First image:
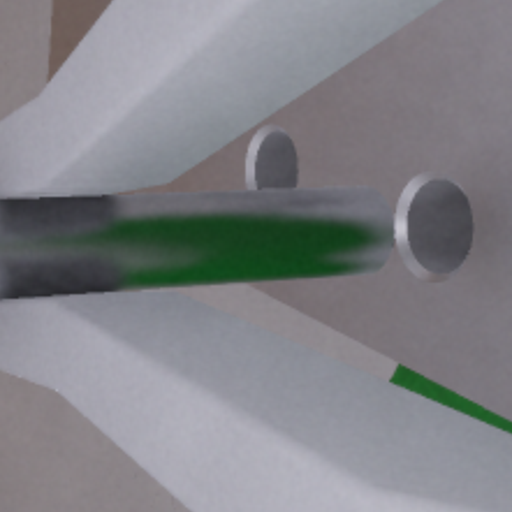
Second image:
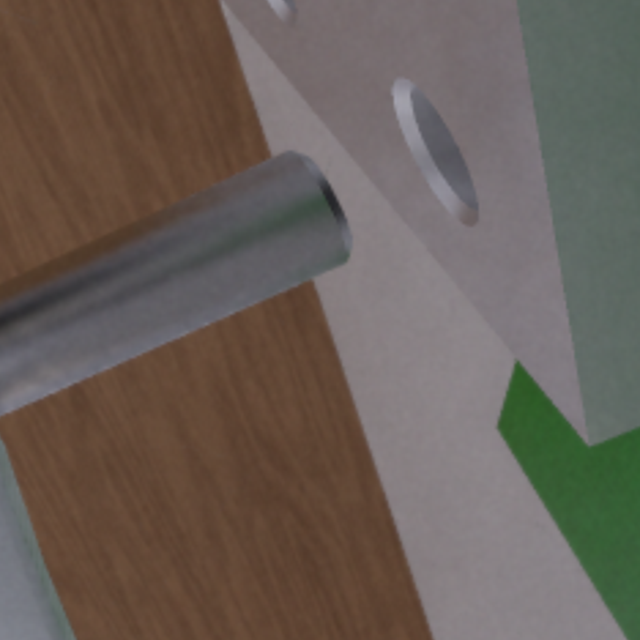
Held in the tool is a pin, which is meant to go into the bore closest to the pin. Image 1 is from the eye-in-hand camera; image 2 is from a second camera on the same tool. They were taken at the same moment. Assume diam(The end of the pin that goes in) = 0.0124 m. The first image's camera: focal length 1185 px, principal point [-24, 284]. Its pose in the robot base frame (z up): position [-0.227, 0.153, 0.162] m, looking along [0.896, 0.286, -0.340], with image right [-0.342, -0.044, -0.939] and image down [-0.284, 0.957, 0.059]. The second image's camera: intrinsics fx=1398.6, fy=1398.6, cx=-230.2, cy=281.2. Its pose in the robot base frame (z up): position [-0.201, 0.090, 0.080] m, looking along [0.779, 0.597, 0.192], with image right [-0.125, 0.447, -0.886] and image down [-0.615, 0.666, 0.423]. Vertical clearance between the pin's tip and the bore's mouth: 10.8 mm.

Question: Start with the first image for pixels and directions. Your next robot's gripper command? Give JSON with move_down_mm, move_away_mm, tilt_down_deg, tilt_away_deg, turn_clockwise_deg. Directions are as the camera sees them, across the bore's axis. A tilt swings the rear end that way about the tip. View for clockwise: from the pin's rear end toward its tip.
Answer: {"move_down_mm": 0.0, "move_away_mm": 0.4, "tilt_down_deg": 0, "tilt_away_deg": 0, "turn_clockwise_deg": 0}
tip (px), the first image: [371, 230]
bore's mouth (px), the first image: [432, 227]
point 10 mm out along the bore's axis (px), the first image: [374, 230]
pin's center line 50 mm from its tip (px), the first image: [40, 247]
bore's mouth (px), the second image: [434, 152]
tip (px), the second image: [328, 201]
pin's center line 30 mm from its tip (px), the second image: [45, 329]
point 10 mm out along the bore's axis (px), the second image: [335, 197]
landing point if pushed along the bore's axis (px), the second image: [436, 153]
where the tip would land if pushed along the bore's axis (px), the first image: [433, 226]

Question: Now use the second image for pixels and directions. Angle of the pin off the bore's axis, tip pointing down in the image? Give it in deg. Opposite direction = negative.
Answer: 0
